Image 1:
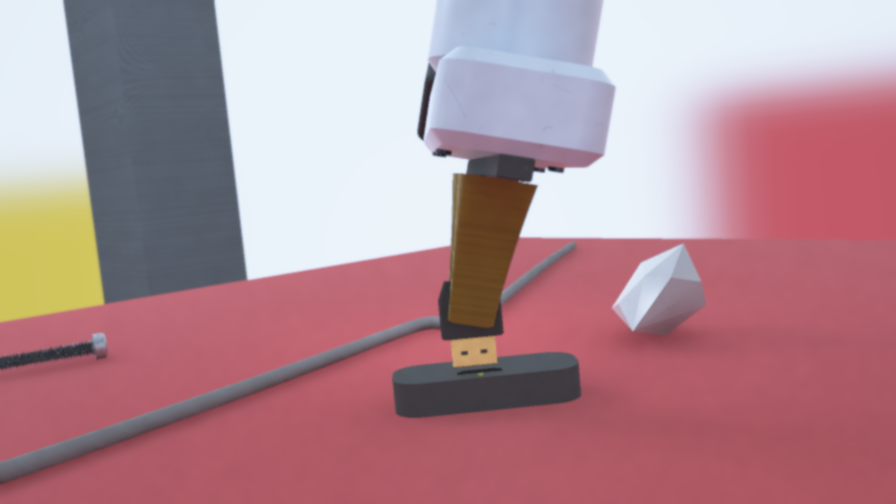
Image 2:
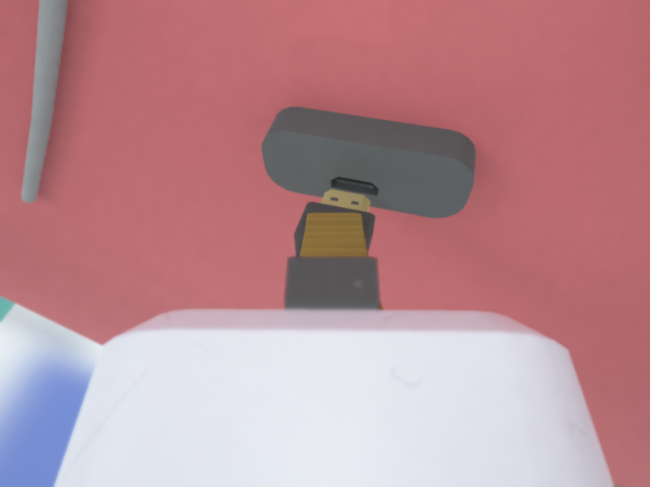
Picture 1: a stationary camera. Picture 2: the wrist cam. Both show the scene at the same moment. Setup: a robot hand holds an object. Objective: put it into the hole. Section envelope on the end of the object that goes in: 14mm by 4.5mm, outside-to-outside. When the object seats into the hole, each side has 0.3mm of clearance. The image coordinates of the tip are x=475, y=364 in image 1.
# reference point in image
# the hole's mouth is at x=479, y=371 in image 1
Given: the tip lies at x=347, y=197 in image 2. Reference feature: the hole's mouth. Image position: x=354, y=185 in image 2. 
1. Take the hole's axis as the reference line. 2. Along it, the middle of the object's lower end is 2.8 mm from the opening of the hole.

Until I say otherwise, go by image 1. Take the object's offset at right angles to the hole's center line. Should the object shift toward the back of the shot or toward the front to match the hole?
Toward the back
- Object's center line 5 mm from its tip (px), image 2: x=343, y=208
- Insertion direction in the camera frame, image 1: [0.09, 0.99, 0.10]
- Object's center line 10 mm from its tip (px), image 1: x=472, y=333
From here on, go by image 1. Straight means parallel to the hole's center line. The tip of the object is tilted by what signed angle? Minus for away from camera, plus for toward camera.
+6°
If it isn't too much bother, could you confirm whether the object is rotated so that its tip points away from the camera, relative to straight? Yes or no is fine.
No
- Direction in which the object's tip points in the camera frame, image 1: [0.09, 1.00, 0.00]
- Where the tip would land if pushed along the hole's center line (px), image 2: x=349, y=190
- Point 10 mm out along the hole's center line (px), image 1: x=476, y=340
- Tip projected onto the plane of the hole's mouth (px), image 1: x=475, y=373
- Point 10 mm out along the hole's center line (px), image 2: x=346, y=210
